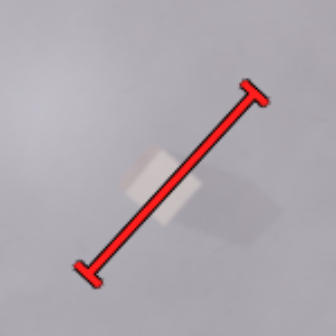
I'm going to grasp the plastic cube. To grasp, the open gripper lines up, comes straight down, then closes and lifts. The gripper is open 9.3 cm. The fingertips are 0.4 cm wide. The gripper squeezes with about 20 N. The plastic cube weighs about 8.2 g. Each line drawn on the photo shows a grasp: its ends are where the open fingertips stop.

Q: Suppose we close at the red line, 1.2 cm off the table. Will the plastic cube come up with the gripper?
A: Yes.
